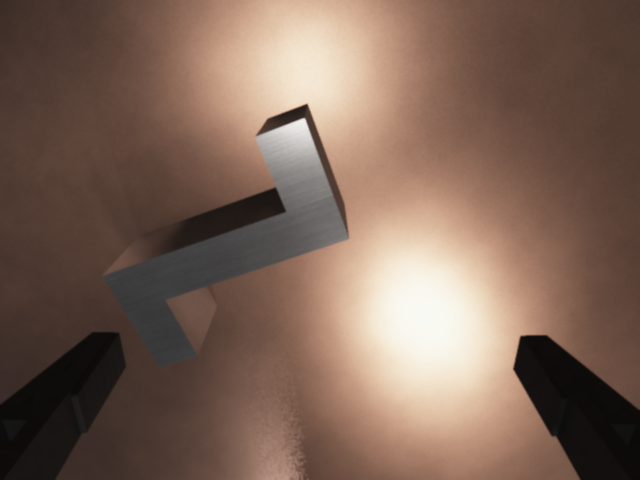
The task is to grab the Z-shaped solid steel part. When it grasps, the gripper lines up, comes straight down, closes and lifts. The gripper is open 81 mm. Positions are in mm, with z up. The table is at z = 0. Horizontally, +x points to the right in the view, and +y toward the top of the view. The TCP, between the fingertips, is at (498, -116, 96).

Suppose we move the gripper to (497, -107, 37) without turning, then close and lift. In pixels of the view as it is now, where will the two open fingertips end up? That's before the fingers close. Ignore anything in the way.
(188, 211) and (446, 212)

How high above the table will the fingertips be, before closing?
37 mm

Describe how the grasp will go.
The fingers miss it, and close on air.

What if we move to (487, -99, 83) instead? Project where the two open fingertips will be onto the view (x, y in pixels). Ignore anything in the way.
(81, 249) and (454, 251)
